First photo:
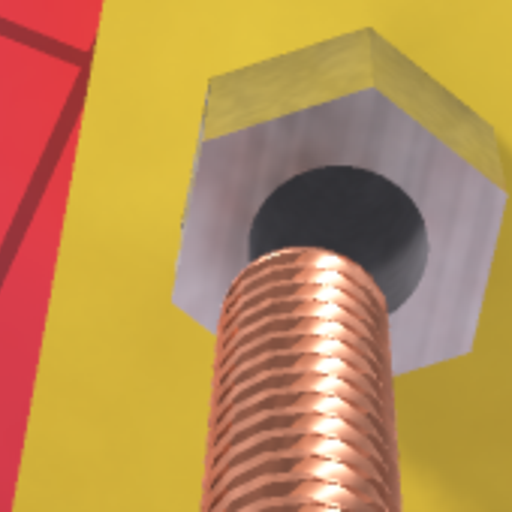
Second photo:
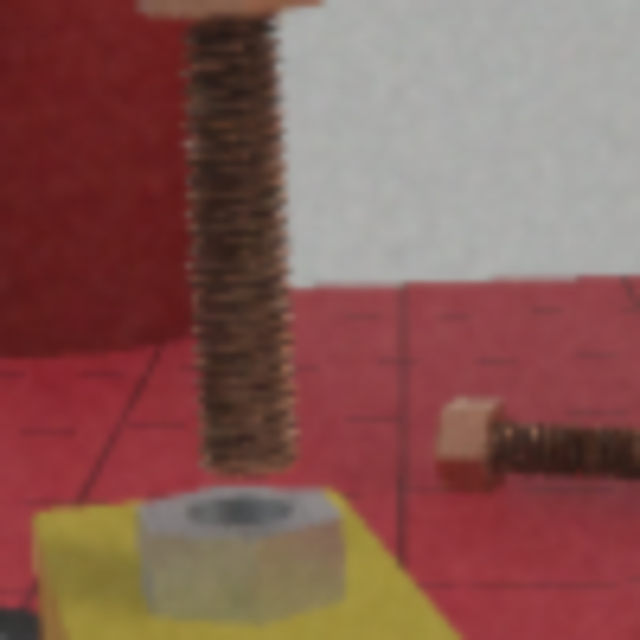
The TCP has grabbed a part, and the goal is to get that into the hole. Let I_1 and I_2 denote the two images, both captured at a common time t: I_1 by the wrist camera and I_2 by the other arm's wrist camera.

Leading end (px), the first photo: (303, 319)
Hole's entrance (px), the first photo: (338, 248)
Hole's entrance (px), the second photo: (238, 511)
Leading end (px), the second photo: (248, 465)
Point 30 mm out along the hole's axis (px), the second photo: (221, 112)
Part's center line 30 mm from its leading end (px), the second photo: (232, 67)
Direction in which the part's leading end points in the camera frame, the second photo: [0.06, 0.95, 0.31]
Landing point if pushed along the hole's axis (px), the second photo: (250, 503)
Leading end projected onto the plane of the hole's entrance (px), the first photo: (303, 282)
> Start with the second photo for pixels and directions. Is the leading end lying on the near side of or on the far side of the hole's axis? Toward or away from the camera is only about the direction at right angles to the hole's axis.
Far side
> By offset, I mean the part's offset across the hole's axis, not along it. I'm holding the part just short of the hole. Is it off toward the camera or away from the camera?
It's off away from the camera.
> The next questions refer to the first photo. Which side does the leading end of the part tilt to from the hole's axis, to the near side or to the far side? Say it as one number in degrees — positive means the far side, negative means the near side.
0
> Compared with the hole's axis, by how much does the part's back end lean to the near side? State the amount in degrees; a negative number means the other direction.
0
